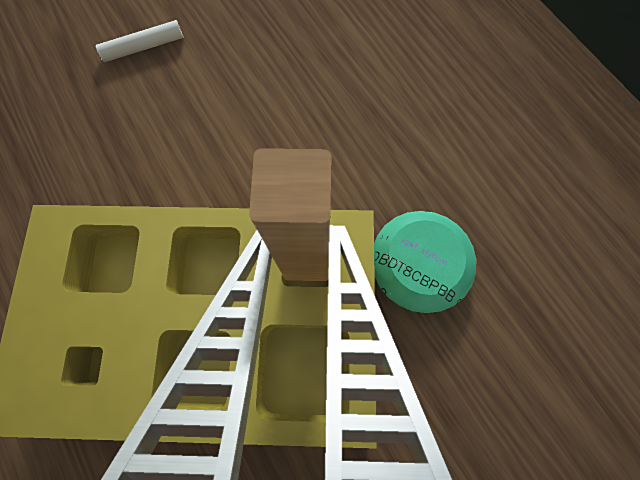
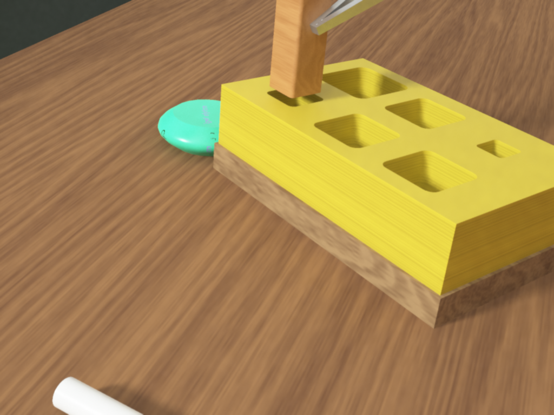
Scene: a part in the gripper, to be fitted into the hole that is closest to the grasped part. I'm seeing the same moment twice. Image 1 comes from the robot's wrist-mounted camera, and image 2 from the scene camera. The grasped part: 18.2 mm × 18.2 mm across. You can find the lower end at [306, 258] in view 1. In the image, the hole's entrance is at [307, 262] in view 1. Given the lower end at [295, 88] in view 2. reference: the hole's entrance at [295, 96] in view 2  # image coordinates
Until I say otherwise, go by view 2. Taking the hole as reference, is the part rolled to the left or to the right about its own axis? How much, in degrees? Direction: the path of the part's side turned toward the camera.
0 degrees
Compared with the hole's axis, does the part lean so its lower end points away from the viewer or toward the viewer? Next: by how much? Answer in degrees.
0 degrees
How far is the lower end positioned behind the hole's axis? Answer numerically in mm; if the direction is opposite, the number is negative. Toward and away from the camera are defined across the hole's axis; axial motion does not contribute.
-0.4
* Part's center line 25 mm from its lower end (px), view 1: [303, 241]
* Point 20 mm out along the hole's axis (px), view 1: [304, 249]
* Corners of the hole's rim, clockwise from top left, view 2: [264, 92], [298, 85], [326, 100], [291, 107]
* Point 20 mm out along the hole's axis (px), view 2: [299, 55]
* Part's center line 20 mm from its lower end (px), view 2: [299, 47]
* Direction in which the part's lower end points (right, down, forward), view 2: [-0.08, 0.87, 0.48]
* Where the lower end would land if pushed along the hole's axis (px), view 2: [294, 96]
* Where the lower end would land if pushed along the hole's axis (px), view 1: [307, 260]
